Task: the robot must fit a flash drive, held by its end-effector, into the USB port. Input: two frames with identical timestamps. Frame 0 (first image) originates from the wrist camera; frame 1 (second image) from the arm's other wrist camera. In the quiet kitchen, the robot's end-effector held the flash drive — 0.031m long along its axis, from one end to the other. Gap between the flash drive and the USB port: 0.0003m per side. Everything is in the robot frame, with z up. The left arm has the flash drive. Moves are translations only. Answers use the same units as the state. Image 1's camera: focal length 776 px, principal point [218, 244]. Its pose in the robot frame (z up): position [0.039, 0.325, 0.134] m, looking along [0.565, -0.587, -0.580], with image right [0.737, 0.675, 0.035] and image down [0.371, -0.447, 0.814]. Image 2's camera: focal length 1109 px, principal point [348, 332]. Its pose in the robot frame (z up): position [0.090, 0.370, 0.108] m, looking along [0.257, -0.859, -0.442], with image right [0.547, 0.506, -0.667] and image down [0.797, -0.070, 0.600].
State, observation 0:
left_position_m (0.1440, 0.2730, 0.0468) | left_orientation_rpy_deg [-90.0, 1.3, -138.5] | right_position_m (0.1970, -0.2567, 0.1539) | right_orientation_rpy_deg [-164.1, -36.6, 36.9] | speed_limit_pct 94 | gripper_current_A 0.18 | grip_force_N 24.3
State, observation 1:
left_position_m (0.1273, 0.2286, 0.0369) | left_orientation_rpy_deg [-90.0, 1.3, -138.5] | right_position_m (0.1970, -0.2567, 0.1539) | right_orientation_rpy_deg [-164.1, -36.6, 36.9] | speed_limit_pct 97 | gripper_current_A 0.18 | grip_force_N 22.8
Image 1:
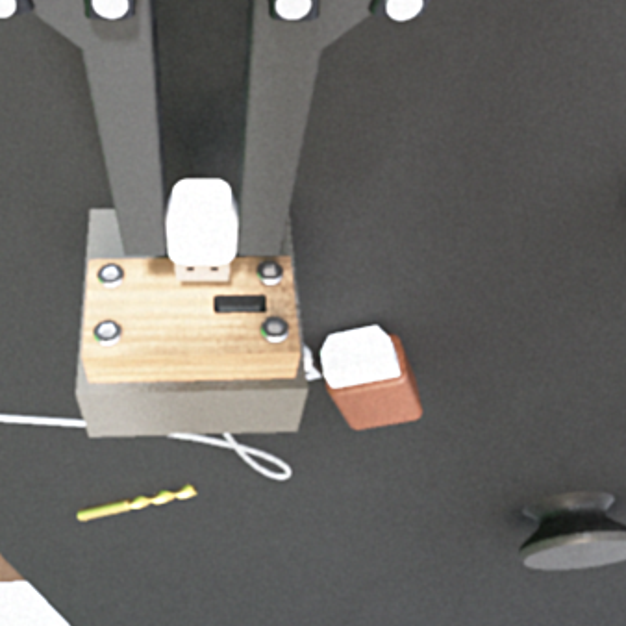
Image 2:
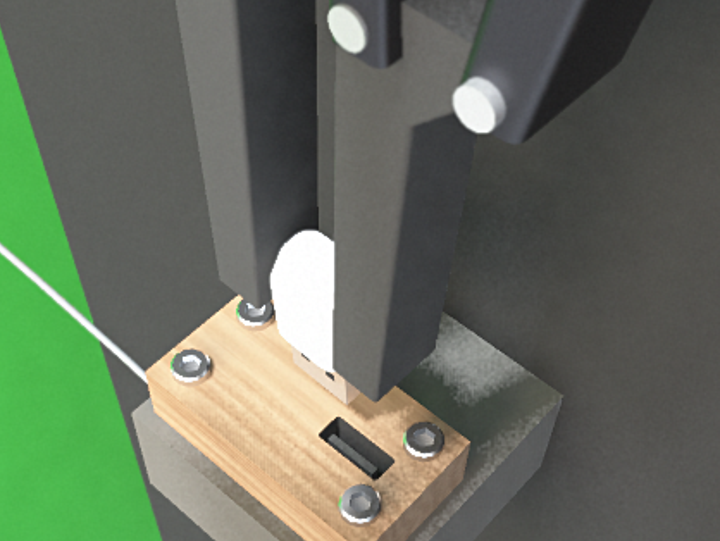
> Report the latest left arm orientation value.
[-90.0, 1.3, -138.5]
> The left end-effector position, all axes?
(0.1273, 0.2286, 0.0369)
